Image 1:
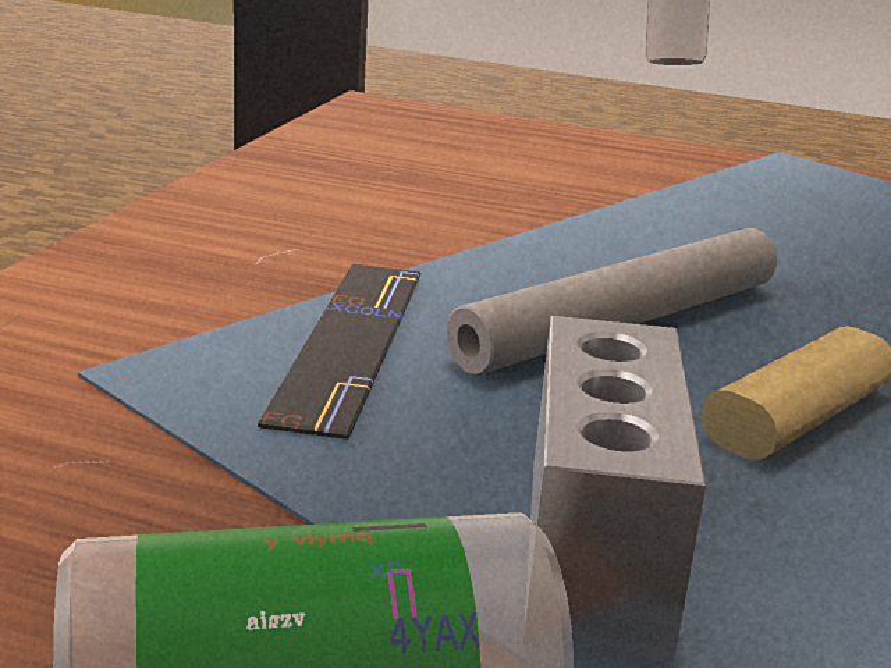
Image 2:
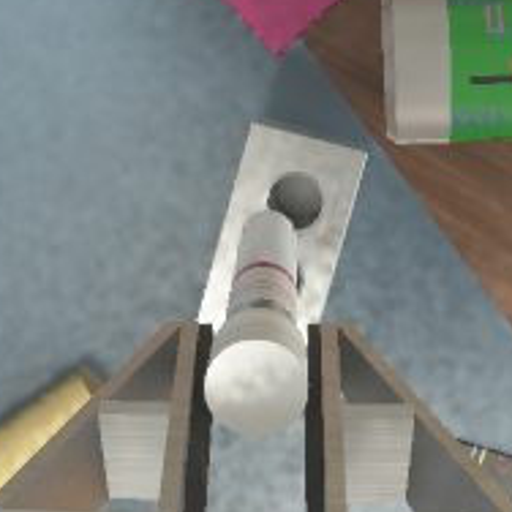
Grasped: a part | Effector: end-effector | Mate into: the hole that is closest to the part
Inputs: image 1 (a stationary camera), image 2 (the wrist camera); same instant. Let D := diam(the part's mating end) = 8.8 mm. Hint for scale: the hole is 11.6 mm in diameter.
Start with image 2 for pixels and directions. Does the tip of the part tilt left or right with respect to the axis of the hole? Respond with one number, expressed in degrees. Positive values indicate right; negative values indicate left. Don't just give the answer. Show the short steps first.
Tip at [267, 235]
50 mm back along its center line: [261, 320]
If it were straight, that would be at [234, 282]
The difference has a component of 26.2 px right
At about 8.23 px/mm, that's 26.2 / 8.23 = 3.2 mm
Its tail end leans asin(3.2 / 50) = 4° that way, so its tip points left
=> -4
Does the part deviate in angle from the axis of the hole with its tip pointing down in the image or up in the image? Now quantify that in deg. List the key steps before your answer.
Tip at [267, 235]
50 mm back along its center line: [261, 320]
If it were straight, that would be at [234, 282]
The difference has a component of 38.3 px down in the image
At about 8.13 px/mm, that's 38.3 / 8.13 = 4.7 mm
Its tail end leans asin(4.7 / 50) = 5° that way, so its tip points up in the image
=> up, 5°
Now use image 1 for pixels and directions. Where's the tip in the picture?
[675, 61]
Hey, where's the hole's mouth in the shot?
[617, 431]
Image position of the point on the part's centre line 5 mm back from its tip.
[677, 26]
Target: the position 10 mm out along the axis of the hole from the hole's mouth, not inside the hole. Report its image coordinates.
[625, 377]
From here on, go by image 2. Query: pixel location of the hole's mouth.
[294, 202]
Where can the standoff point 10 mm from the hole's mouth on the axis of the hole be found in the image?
[291, 207]
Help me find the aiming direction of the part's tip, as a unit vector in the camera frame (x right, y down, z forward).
[0.00, -0.12, 0.99]
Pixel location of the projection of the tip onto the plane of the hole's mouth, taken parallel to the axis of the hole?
[291, 202]
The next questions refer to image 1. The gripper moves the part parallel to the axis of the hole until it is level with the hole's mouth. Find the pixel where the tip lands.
[621, 431]
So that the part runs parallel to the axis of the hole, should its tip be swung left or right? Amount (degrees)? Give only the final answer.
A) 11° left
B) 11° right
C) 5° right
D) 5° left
D
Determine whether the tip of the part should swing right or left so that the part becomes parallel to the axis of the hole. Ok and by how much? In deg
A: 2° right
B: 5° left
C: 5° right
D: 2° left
B
